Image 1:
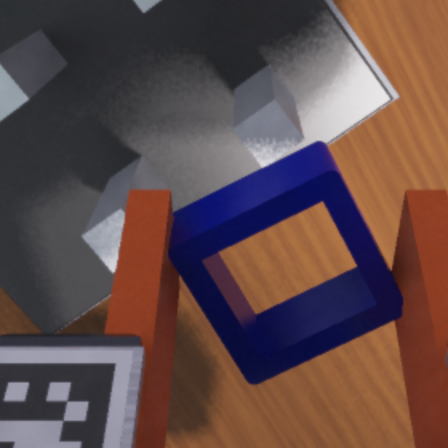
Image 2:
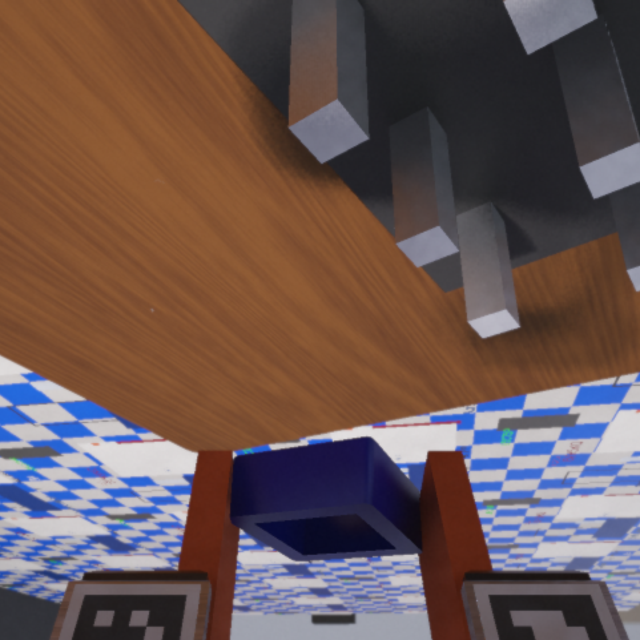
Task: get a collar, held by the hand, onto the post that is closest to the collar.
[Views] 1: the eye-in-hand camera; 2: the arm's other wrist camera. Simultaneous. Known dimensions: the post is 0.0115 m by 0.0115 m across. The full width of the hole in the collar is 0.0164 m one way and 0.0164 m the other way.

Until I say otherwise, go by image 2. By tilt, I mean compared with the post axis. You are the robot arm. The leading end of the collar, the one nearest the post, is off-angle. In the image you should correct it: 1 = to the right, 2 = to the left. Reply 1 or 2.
2

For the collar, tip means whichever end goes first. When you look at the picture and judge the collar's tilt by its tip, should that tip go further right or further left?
The tip should go further left.

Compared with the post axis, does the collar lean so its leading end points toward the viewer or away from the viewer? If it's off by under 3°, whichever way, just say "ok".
Away

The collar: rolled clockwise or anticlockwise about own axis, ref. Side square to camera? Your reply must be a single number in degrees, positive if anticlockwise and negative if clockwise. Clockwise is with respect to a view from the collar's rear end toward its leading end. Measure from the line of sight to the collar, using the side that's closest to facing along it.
26

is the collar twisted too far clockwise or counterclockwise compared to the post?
clockwise

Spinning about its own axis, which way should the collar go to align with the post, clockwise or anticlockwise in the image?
It should go anticlockwise.

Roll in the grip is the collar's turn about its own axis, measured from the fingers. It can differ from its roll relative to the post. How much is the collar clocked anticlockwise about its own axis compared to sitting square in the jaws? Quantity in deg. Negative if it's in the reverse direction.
27

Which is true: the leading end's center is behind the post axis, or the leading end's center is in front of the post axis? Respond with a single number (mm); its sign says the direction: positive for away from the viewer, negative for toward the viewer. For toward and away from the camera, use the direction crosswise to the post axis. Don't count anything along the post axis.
4.9

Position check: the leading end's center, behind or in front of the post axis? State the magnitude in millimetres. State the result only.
Behind, 4.9 mm
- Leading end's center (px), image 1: [282, 243]
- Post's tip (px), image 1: [268, 134]
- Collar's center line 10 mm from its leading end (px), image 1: [291, 282]
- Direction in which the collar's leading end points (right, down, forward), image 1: [-0.08, -0.34, 0.94]
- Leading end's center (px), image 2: [330, 475]
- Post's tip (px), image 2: [329, 133]
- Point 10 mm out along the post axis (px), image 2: [329, 171]
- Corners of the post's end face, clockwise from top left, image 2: [288, 127], [337, 99], [369, 138], [321, 163]
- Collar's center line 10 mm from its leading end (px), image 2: [327, 536]
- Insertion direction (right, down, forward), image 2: [0.01, -0.90, 0.43]
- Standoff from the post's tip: 69.5 mm
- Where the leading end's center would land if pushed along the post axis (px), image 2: [329, 151]
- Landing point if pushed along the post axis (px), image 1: [267, 113]

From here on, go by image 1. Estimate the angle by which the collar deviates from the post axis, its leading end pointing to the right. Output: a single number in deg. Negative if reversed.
-3

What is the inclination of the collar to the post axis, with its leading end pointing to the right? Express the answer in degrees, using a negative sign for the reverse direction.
-3
